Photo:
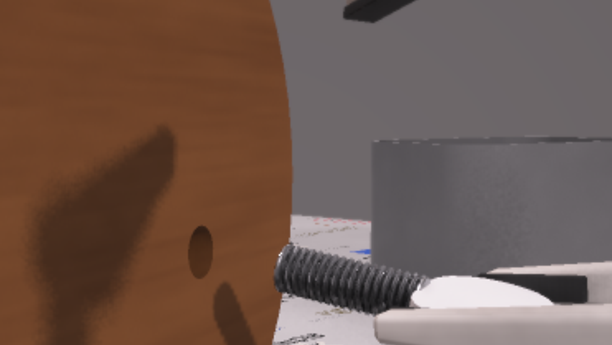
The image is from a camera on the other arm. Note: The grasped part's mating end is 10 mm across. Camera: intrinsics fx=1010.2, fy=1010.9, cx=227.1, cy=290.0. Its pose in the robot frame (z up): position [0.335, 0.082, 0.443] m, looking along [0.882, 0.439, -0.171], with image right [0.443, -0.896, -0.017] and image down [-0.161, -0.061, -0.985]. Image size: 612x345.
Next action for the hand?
Tilt the grasped part's tail end 10 deg up in the image, pivoting on its leading end. Shift the grasped part 2.2 mm up in the image and 0.7 mm away from the camera. Then guide it straight in.
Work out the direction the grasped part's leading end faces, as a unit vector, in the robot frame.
[0.01, 0.98, 0.17]
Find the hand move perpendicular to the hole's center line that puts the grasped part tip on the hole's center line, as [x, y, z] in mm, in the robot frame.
[1.1, 0.0, 2.1]
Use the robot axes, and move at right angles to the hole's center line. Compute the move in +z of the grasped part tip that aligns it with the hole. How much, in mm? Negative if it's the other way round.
2.1
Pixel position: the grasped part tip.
[283, 267]
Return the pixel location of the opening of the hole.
[200, 252]
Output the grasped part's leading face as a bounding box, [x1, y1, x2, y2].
[272, 243, 293, 291]
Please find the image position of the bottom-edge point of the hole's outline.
[199, 279]
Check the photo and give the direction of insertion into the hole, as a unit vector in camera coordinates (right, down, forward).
[-0.90, -0.06, 0.44]
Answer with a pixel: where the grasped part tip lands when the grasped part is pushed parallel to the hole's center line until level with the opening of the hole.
[198, 263]
